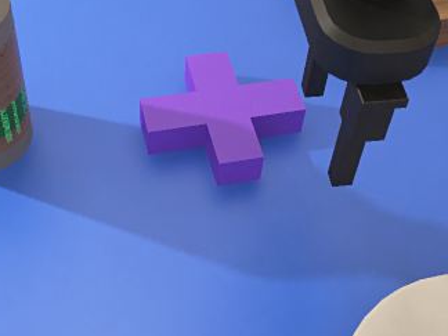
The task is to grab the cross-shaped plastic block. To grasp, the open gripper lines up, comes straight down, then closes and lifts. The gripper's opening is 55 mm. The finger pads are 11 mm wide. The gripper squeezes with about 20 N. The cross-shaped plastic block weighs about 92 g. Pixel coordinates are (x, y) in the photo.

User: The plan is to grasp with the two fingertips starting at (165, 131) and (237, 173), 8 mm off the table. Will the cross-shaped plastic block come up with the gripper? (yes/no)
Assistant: no
